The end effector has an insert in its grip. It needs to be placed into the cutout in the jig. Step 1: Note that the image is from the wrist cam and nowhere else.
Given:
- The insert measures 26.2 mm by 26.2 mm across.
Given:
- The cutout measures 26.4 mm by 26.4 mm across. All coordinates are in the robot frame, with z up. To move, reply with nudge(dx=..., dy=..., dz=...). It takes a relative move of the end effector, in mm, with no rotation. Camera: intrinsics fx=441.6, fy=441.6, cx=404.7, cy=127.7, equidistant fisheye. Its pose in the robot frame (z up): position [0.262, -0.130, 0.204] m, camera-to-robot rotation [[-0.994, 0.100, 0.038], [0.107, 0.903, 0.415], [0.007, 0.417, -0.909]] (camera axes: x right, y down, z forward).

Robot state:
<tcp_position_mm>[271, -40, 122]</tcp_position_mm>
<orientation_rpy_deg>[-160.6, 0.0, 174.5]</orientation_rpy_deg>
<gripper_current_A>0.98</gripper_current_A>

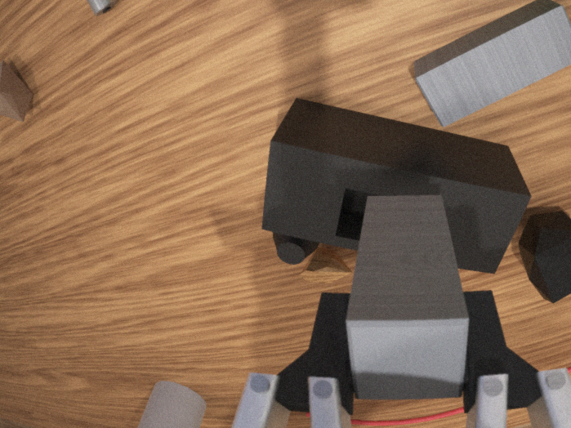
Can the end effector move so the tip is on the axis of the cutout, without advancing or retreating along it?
nudge(dx=17, dy=14, dz=0)

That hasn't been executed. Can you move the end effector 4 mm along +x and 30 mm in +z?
nudge(dx=4, dy=0, dz=30)

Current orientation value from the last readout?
[-160.6, 0.0, 174.5]
